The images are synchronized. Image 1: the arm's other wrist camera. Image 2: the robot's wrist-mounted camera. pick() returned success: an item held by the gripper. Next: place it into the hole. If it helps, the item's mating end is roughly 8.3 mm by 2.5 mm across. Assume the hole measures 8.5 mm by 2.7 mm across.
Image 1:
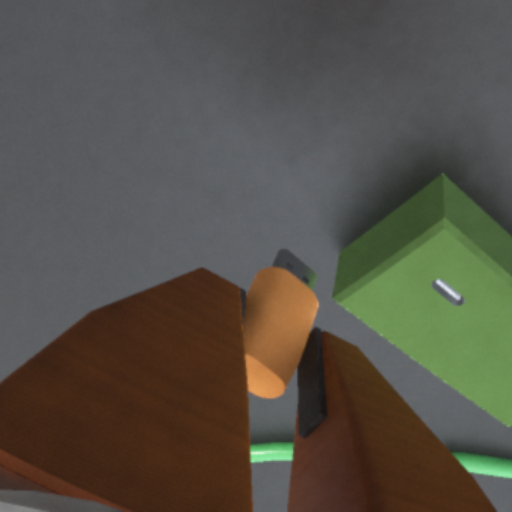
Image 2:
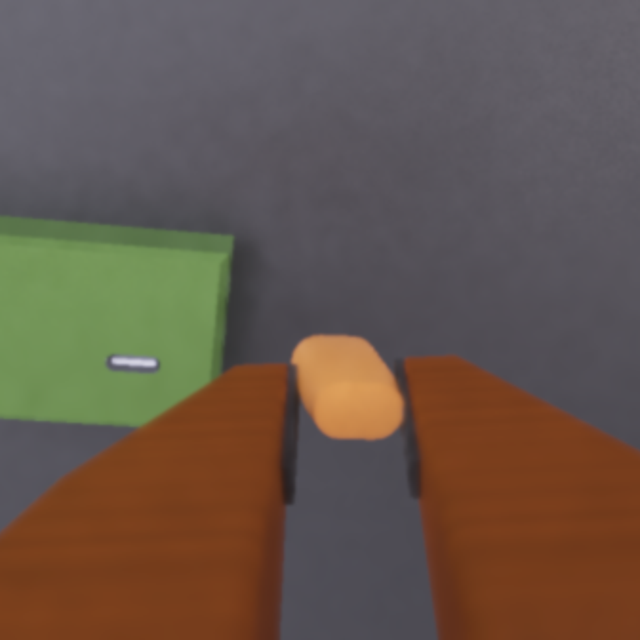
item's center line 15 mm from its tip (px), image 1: (273,324)

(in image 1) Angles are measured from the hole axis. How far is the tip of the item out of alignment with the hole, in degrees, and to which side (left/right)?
6 degrees, right
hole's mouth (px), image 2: (132,364)
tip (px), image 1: (297,264)

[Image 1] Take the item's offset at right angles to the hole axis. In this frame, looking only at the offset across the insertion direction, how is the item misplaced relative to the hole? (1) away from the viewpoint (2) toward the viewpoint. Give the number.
2

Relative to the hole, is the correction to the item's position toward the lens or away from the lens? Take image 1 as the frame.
Away from the lens

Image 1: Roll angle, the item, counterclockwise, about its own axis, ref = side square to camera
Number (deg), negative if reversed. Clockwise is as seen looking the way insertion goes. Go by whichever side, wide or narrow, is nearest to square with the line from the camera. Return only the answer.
-25
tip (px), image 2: (326,347)
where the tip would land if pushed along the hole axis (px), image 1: (306,228)

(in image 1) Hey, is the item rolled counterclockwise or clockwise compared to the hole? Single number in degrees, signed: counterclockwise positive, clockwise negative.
1

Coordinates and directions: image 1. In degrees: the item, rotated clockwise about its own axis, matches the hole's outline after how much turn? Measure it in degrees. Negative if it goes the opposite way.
1

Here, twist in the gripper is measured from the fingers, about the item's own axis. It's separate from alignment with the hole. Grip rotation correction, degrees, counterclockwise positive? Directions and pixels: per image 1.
+7°

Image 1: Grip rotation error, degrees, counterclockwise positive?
-7°
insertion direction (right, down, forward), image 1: [0.15, -0.43, 0.89]
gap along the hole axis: 10.4 mm
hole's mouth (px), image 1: (448,292)
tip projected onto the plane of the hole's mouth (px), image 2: (322,325)
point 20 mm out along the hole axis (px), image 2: (105,417)
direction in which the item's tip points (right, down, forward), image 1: [0.25, -0.42, 0.88]
